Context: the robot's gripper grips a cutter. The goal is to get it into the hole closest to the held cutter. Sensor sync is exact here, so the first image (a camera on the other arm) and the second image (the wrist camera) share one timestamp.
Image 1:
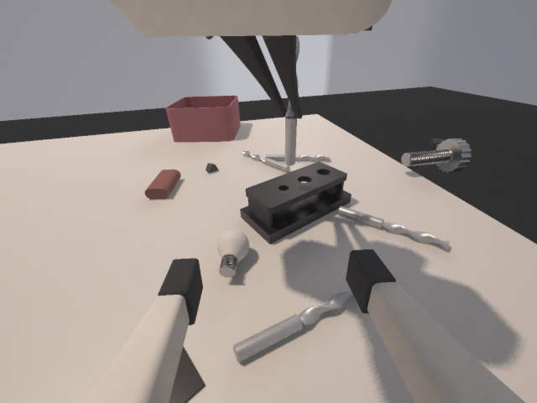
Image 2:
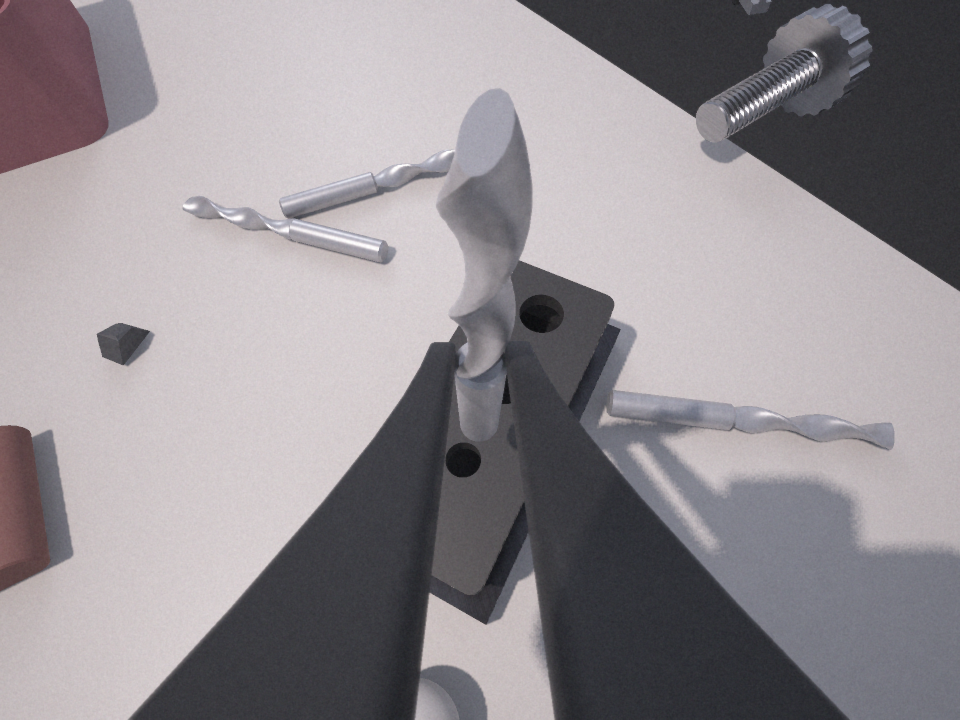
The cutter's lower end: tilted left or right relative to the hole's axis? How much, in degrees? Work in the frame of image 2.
left, 2 degrees

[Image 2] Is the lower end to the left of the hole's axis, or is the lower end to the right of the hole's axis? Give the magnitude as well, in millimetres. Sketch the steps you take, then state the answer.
Lower end at [479, 423], hole at [463, 459]
Gap along the axis ≈ 28.6 mm
Pushed straight in, it lands at [482, 452]
Its miss has a component of 20.1 px right
Scale that way ≈ 3.09 px/mm
Offset = 20.1 / 3.09 = 6.5 mm
So: right, 6.5 mm

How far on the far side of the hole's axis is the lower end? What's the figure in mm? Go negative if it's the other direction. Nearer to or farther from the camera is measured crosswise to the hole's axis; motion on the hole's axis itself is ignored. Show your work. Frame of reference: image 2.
Image 2: lower end at [479, 423], hole at [463, 459]
Image 1: lower end at [290, 163], hole at [283, 187]
Let g be the gap along the axis, d the offset away from image 2's camera, and s the offset to the right in image 2
s ≈ 6.5 mm
In image 2 it looks 8.5 mm out along the axis: 0.27 g + 0.96 d - 0.06 s = 8.5
In image 1 it looks 24.6 mm out along the axis: 0.87 g + 0.48 d - 0.12 s = 24.6
Solving: g = 28.5 mm, d = 1.2 mm
So: 1.2

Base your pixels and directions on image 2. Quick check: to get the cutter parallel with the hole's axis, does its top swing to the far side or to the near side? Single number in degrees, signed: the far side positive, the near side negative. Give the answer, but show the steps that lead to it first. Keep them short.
If it were straight, the cutter would be seen about 19° from end-on
It's seen about 14° from end-on
Its top leans 19 - 14 = 5° to the near side, so its lower end points to the far side
So: 5

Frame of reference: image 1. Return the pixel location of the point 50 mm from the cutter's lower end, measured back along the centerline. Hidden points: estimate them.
[291, 113]

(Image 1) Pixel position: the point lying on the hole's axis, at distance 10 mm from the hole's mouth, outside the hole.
[283, 179]

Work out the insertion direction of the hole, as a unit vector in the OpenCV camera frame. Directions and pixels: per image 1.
[0.03, 0.84, 0.54]

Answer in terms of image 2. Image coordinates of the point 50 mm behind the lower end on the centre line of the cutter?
[480, 358]

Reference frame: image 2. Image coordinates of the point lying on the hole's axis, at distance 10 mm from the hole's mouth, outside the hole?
[461, 450]

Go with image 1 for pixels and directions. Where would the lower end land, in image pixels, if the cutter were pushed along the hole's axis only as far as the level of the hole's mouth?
[289, 188]

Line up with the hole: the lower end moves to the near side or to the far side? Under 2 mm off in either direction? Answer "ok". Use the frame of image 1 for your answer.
ok
